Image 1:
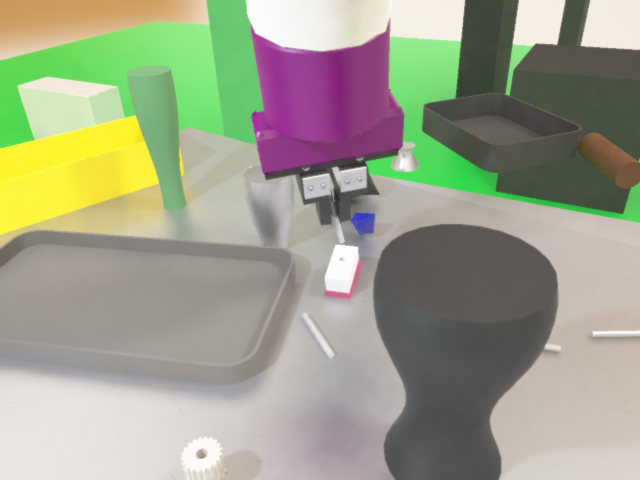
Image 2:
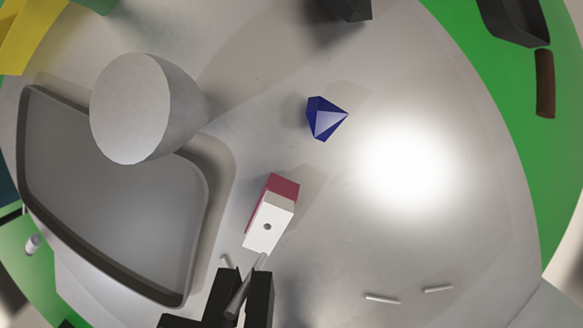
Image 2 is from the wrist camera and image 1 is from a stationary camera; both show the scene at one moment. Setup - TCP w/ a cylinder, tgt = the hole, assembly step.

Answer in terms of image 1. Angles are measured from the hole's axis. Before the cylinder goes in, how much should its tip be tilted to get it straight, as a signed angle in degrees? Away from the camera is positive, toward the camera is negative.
+15°
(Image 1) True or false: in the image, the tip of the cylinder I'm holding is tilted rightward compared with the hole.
True
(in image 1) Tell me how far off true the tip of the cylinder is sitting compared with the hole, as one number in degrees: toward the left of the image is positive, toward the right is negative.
-10°
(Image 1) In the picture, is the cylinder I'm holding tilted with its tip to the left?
No
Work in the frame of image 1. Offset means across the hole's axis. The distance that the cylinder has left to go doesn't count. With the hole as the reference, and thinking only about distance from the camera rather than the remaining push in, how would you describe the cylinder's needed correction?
Further from the camera
